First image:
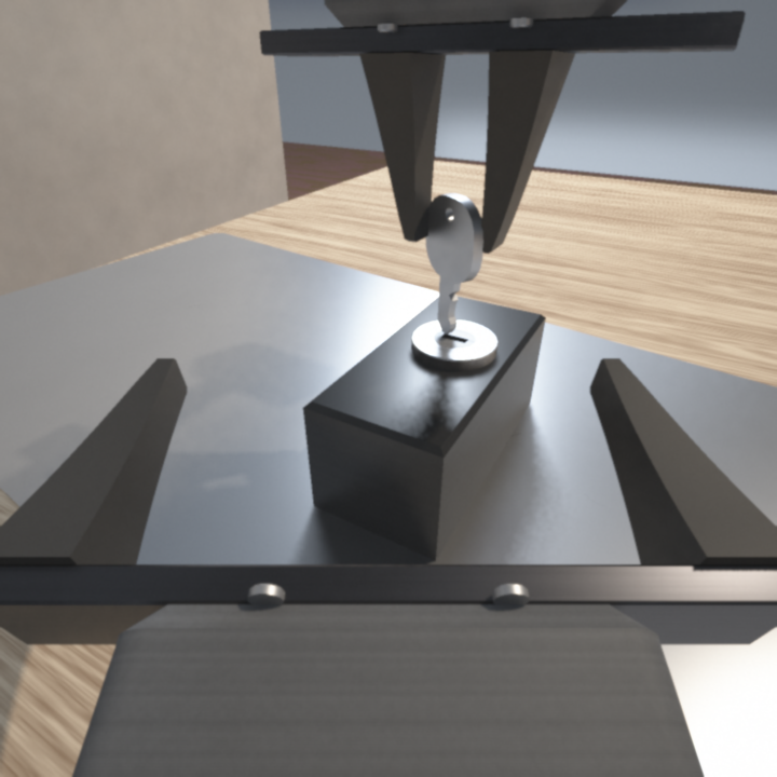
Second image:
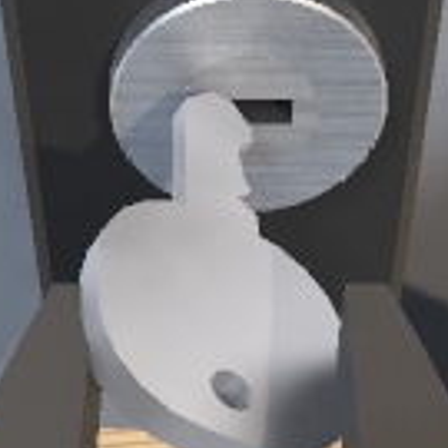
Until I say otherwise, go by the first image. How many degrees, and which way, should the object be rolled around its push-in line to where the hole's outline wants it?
31° counterclockwise.

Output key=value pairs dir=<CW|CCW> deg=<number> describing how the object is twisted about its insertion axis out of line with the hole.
dir=CW deg=31

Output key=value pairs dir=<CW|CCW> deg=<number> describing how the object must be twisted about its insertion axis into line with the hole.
dir=CCW deg=31

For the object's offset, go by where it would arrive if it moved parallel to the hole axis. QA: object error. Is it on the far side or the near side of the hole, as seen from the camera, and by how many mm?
Far side, 2.7 mm

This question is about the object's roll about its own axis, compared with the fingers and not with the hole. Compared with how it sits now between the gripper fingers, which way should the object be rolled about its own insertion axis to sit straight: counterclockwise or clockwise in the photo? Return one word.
counterclockwise

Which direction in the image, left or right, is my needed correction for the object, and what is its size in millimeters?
Right, 2.6 mm

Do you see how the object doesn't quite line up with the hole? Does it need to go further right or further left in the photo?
It needs to go further right.
